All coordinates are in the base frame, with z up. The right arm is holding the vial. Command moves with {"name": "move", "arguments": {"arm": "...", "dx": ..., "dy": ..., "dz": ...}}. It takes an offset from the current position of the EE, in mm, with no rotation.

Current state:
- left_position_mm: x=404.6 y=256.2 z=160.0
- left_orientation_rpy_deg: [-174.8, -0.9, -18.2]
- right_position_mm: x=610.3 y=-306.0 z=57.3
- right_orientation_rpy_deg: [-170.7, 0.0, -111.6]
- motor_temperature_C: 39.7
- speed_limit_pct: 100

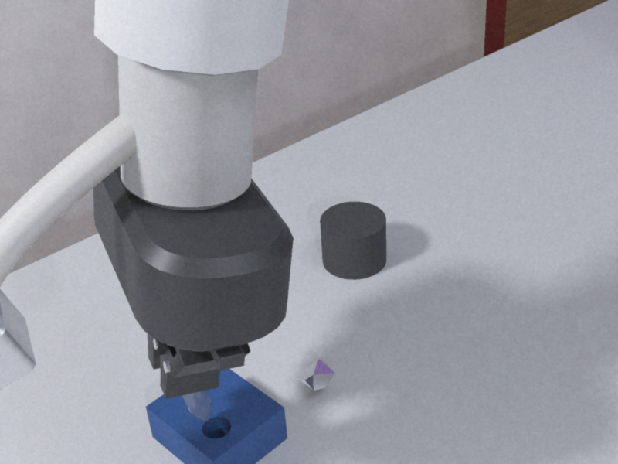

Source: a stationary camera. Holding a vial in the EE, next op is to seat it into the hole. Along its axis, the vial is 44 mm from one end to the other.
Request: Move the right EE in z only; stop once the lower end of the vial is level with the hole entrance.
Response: {"name": "move", "arguments": {"arm": "right", "dx": 0.0, "dy": 0.0, "dz": -3.9}}
